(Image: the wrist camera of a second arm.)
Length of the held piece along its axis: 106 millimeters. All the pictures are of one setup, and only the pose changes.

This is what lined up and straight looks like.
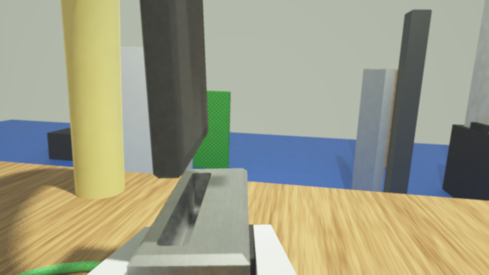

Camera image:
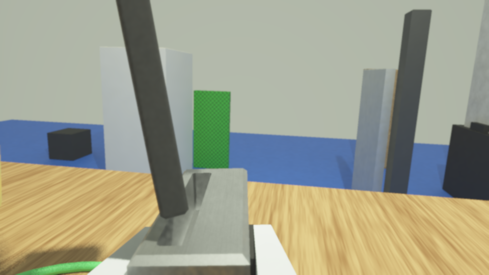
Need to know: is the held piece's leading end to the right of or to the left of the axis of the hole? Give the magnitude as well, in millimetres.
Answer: 9.4 mm left

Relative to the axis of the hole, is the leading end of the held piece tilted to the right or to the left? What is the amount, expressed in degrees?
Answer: 6.7° right

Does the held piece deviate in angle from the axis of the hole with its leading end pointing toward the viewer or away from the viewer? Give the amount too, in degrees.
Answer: 2.6° toward

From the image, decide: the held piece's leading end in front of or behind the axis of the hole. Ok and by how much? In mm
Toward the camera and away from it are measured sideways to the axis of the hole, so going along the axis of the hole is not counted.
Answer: 2.4 mm behind

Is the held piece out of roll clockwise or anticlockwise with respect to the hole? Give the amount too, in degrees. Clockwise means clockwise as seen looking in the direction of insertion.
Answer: 19.1° anticlockwise
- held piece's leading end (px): (165, 187)
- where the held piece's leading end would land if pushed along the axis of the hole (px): (166, 199)
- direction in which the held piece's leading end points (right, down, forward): [0.15, 0.97, 0.17]
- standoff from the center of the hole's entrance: 5.1 mm

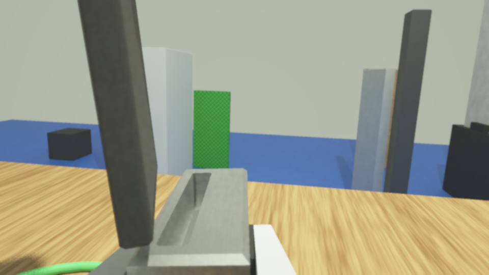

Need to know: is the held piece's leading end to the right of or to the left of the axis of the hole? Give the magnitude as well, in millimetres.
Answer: 16.6 mm left

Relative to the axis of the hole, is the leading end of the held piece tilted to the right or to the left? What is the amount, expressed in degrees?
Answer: 3.0° right

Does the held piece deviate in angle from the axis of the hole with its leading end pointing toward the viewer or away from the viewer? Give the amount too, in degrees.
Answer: 1.1° away

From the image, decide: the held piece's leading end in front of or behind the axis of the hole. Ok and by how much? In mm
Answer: 7.7 mm in front

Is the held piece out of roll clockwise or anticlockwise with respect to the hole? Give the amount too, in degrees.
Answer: 13.7° anticlockwise
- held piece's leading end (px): (144, 198)
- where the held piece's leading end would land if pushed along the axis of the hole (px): (145, 212)
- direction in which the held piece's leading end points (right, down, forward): [0.07, 0.97, 0.22]
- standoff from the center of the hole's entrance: 5.3 mm

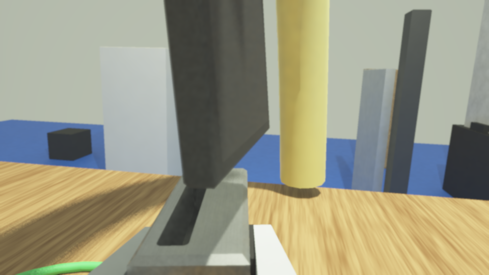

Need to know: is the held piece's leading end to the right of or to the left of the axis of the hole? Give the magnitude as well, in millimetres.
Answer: 17.4 mm right

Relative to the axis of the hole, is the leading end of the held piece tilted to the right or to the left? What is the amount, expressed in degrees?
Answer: 2.7° right

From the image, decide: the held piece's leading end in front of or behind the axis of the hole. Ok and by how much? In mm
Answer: 21.2 mm in front

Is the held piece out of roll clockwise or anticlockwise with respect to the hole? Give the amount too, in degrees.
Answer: 14.0° clockwise
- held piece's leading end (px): (239, 151)
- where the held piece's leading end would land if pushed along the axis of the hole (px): (241, 221)
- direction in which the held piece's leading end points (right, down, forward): [0.07, 0.98, 0.19]
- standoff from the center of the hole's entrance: 23.3 mm

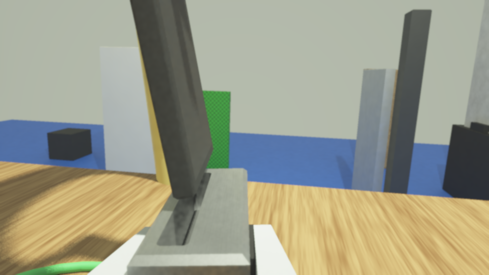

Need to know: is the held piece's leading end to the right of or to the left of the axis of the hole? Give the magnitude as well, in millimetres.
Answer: 3.6 mm right

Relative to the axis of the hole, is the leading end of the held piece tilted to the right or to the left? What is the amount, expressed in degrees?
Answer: 8.1° right

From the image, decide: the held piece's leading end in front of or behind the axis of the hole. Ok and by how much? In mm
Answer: 22.0 mm behind

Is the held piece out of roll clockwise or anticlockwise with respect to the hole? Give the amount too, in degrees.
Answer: 0.2° clockwise
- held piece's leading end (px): (198, 170)
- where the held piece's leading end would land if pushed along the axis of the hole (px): (198, 180)
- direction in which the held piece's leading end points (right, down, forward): [0.16, 0.97, 0.19]
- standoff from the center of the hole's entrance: 4.6 mm

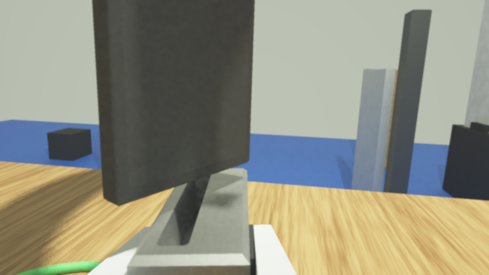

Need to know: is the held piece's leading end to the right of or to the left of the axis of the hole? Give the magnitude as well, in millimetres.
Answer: 0.2 mm right

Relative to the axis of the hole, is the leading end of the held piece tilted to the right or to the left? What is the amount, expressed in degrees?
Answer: 2.9° left

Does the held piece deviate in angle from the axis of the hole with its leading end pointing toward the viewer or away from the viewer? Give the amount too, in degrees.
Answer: 0.5° away

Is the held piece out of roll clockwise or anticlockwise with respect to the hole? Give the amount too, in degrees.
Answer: 36.7° clockwise
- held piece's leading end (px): (190, 178)
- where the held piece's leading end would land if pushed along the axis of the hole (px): (191, 199)
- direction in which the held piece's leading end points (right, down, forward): [-0.03, 0.98, 0.19]
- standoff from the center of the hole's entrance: 8.4 mm

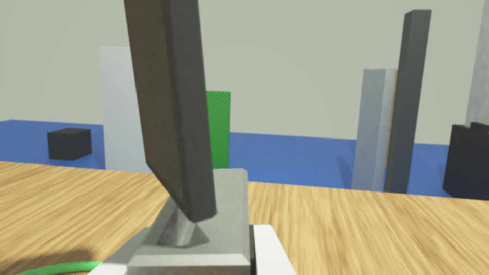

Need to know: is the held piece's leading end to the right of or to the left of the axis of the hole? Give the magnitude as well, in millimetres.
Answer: 6.1 mm left

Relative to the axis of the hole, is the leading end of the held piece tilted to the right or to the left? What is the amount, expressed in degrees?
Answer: 2.8° right

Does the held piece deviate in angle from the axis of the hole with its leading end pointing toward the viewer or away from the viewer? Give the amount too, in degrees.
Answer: 0.9° away

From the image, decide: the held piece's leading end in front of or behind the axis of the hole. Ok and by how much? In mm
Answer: 3.8 mm in front

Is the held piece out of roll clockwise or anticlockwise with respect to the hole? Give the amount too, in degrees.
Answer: 26.7° anticlockwise
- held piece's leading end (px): (173, 186)
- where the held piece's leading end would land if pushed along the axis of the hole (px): (175, 204)
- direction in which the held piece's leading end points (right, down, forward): [0.07, 0.97, 0.22]
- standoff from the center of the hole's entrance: 7.4 mm

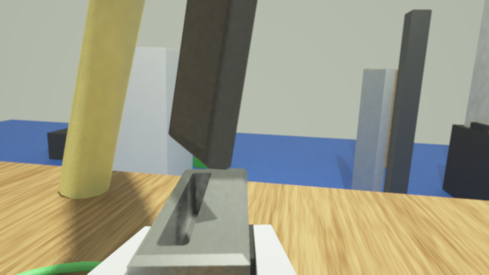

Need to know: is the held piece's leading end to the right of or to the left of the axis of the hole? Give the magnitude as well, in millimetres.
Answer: 1.6 mm right

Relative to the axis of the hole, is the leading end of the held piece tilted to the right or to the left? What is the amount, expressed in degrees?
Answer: 11.2° left

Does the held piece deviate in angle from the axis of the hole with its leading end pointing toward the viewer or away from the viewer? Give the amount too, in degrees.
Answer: 3.6° toward

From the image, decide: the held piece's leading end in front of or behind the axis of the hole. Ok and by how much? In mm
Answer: 9.6 mm behind

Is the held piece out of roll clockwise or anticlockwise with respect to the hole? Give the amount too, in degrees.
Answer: 23.1° anticlockwise
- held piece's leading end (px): (192, 149)
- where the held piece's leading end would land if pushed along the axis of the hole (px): (194, 190)
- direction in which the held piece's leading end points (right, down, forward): [-0.16, 0.98, 0.10]
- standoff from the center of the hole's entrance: 17.3 mm
